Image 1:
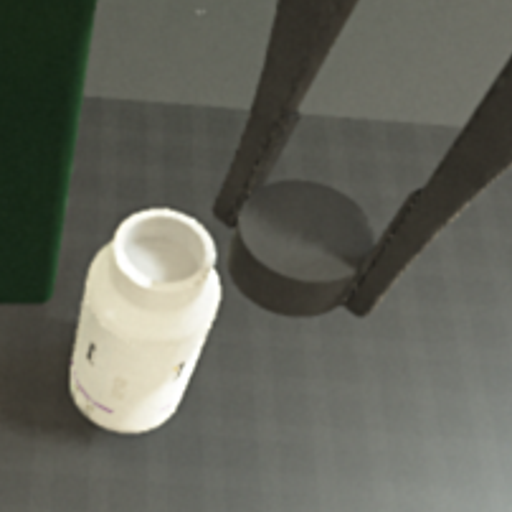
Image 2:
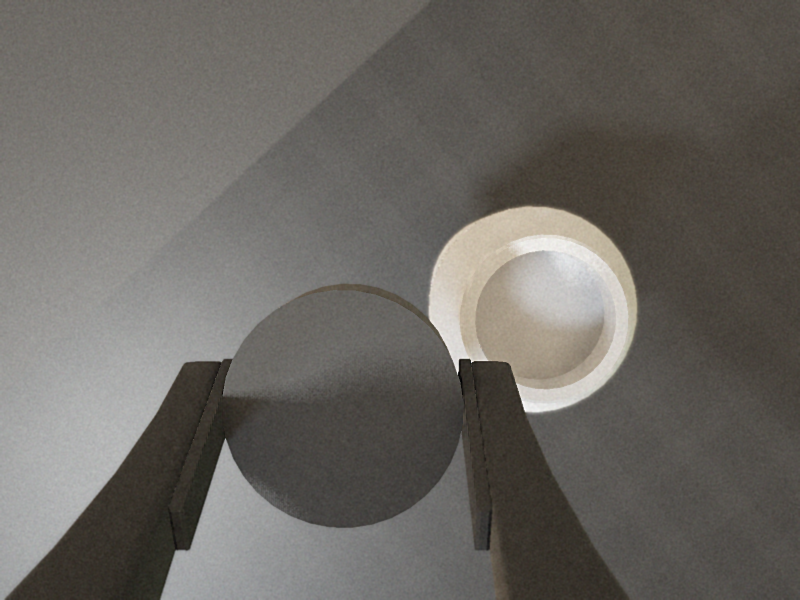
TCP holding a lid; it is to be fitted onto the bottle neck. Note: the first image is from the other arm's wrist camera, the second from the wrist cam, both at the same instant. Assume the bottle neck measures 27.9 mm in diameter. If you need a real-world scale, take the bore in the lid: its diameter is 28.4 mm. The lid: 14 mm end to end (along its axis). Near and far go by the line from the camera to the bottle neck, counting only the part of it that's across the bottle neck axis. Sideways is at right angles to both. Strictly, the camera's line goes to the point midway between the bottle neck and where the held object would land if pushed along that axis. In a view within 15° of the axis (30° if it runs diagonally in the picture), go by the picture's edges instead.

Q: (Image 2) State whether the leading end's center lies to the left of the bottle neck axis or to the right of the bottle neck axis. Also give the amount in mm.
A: 30.6 mm left
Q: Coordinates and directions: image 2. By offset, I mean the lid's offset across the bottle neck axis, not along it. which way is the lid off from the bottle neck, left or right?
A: left
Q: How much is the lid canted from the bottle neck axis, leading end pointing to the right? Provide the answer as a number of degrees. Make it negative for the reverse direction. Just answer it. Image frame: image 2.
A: -3
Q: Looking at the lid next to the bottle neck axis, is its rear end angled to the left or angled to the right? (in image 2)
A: Right
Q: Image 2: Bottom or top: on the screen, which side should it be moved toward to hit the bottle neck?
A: top
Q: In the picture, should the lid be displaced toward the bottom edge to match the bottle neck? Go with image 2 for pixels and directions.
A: No
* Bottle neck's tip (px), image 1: [164, 248]
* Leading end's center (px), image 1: [289, 266]
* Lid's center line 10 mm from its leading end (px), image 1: [301, 240]
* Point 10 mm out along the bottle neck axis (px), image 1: [171, 224]
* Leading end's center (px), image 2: [349, 389]
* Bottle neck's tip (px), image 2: [545, 320]
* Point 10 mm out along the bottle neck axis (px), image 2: [554, 327]
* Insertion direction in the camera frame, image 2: [0.05, -0.08, 1.00]
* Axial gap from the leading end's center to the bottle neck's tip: 13.6 mm
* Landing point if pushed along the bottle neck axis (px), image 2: [358, 373]
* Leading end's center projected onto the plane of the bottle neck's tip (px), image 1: [274, 297]
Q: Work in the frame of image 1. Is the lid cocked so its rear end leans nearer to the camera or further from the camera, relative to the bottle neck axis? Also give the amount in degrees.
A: 1° further
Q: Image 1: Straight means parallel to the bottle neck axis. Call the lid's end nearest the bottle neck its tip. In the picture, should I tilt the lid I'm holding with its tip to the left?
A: Yes
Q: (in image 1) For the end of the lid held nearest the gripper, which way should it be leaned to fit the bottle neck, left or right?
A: right
